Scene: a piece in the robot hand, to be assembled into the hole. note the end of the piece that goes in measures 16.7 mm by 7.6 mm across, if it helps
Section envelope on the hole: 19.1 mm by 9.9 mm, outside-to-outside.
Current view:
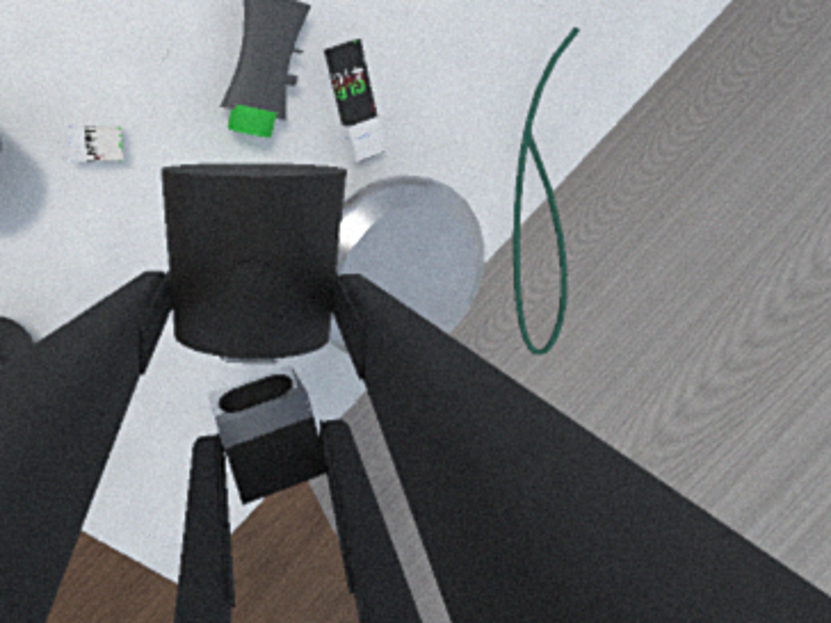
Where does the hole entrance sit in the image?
(255, 392)

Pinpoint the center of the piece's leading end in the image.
(251, 356)

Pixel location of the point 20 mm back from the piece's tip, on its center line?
(252, 279)

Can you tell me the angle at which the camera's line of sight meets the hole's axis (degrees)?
58

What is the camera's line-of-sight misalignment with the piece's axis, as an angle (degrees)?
64

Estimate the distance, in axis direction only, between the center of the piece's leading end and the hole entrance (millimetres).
10.6

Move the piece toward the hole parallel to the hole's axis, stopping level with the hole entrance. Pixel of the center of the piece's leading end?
(262, 393)

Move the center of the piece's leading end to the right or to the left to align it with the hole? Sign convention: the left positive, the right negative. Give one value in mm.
1.4

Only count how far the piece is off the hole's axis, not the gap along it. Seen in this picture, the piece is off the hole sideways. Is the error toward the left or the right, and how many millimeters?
Toward the right, 1.4 mm

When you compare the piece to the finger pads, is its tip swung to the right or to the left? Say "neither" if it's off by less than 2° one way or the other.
neither

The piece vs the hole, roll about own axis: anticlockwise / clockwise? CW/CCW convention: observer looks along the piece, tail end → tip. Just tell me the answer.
clockwise

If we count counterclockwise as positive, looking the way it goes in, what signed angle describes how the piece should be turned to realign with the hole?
13°

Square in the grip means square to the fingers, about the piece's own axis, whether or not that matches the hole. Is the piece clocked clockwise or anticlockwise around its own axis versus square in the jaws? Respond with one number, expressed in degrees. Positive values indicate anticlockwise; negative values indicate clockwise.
0

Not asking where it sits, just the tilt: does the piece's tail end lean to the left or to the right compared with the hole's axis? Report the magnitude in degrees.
16° right

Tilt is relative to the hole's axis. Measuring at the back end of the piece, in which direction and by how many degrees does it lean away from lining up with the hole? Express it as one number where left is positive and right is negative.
-16°

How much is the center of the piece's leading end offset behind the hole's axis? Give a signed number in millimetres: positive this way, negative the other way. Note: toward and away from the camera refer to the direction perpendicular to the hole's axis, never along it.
-1.3
